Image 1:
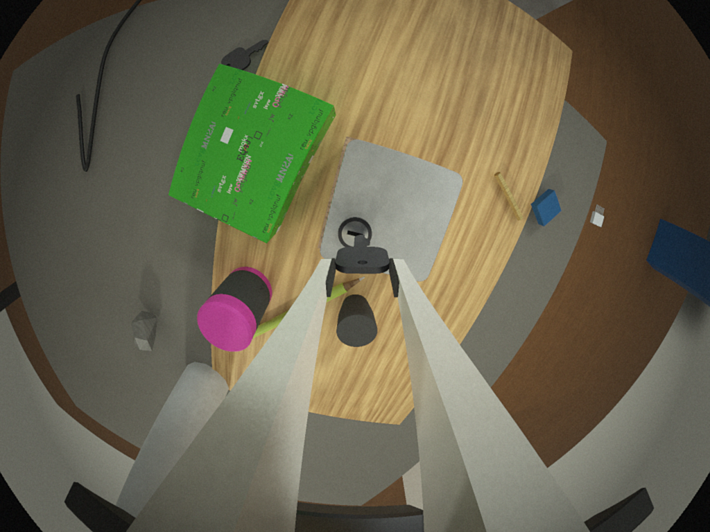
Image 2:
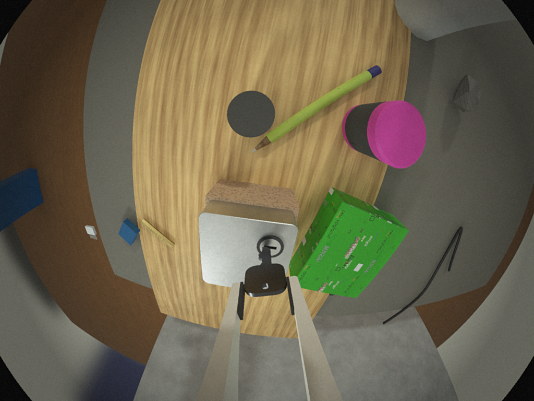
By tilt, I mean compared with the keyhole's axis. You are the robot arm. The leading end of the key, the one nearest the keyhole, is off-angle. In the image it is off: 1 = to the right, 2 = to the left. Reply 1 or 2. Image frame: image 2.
2

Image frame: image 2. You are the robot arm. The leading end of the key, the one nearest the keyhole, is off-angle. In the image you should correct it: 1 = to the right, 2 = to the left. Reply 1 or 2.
1

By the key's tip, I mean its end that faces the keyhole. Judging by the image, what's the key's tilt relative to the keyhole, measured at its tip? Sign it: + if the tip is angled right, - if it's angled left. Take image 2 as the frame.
-3.1°

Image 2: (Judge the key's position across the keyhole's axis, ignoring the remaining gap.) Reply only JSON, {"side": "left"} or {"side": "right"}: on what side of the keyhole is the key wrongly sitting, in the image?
{"side": "left"}

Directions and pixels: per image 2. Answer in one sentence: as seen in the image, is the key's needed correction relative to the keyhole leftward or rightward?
Its needed correction is rightward.

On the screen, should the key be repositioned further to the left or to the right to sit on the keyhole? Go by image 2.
It should be repositioned further to the right.

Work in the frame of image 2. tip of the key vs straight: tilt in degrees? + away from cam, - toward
+2.4°

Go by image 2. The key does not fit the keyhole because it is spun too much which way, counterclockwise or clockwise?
counterclockwise

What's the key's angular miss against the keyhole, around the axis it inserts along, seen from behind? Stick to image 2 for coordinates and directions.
15.7 degrees counterclockwise

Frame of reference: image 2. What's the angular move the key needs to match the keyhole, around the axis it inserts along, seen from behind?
15.7 degrees clockwise
